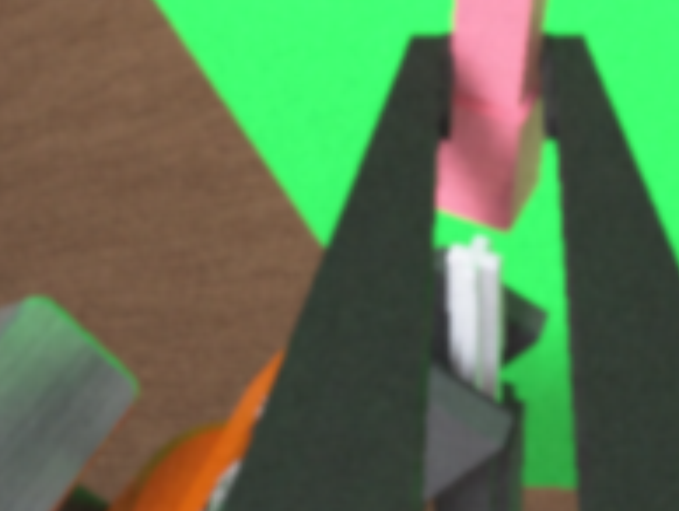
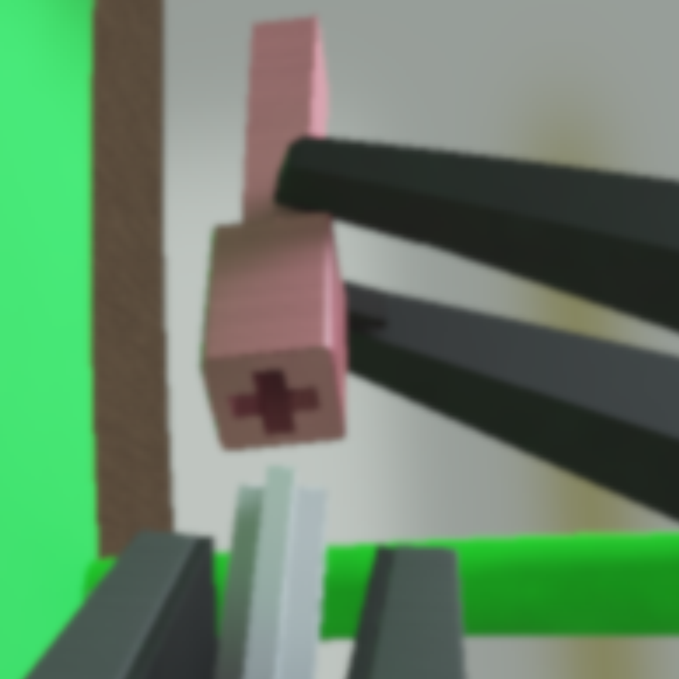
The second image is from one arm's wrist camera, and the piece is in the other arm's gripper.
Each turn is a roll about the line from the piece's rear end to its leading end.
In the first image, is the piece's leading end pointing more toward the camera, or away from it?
Away

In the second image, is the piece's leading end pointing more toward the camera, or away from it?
Toward

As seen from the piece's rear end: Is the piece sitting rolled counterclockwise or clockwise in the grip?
Clockwise

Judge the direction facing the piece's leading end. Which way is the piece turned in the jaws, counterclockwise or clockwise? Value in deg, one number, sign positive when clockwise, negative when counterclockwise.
-24
